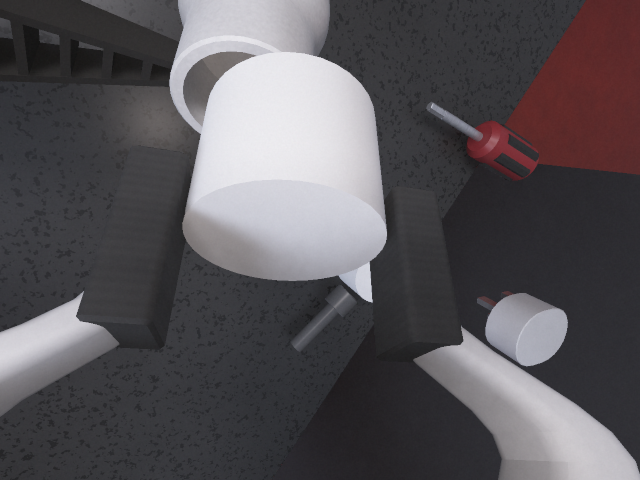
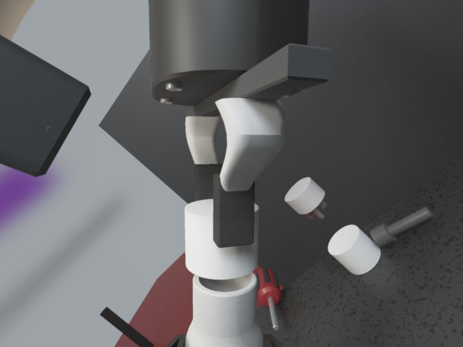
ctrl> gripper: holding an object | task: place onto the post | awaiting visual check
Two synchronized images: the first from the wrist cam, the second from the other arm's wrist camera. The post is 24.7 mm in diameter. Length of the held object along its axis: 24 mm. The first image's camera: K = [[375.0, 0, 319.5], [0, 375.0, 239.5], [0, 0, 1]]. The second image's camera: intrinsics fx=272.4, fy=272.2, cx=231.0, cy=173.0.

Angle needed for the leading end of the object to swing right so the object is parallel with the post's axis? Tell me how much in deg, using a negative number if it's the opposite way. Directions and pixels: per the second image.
0
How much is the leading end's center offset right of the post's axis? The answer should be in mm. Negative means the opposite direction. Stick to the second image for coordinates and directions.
-1
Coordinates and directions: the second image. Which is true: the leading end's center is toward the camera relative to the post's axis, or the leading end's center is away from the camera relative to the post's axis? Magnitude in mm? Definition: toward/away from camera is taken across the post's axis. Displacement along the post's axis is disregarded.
away, 9 mm
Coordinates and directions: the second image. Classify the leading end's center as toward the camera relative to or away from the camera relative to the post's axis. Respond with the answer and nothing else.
away
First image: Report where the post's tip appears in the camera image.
(243, 104)
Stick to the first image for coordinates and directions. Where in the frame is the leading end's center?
(292, 127)
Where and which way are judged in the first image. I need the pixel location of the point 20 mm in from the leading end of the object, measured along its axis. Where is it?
(287, 221)
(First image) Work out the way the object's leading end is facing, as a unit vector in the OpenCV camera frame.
[0.00, -0.87, 0.49]
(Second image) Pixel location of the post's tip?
(225, 277)
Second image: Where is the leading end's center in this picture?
(221, 261)
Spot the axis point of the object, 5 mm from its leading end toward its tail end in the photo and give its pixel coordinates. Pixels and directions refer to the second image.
(221, 250)
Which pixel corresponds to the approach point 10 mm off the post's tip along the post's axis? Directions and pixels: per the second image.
(225, 252)
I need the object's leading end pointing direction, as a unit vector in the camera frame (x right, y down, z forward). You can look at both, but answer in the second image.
[0.00, 0.99, 0.13]
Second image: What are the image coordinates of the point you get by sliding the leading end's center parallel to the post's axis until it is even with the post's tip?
(221, 266)
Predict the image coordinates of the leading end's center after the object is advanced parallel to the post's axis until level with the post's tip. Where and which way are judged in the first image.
(292, 118)
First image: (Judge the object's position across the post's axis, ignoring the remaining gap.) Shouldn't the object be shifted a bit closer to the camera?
Yes
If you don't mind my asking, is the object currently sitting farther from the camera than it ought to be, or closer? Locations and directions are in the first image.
farther
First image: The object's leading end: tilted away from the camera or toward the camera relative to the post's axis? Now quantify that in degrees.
0°
